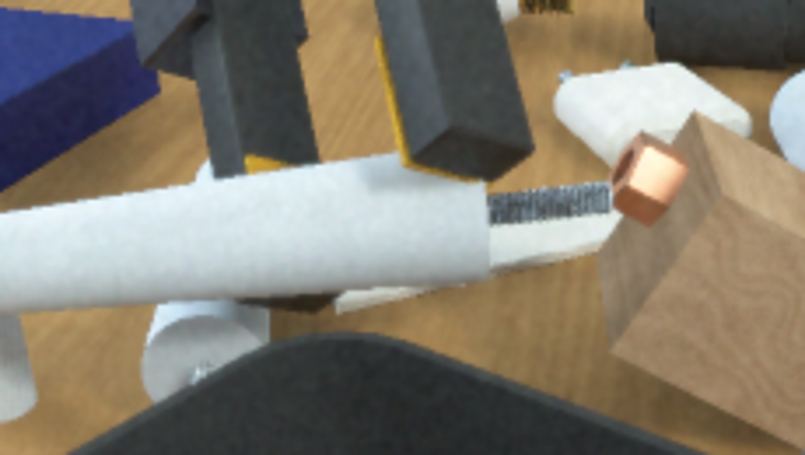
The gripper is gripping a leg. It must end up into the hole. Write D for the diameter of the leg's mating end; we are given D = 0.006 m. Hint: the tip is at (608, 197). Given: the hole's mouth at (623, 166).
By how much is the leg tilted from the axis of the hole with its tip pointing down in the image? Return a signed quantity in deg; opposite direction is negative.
-33

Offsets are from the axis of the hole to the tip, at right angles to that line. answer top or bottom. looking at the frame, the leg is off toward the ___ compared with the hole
bottom

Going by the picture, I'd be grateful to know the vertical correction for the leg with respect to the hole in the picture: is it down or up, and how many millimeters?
Up, 5.8 mm

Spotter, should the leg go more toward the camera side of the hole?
No

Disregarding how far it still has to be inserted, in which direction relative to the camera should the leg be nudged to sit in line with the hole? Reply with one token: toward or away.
away
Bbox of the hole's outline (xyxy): [612, 148, 634, 185]
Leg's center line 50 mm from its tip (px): (323, 229)
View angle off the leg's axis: 77°
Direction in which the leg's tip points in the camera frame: [0.99, -0.12, 0.09]
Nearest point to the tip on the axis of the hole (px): (615, 162)
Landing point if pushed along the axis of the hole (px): (616, 201)
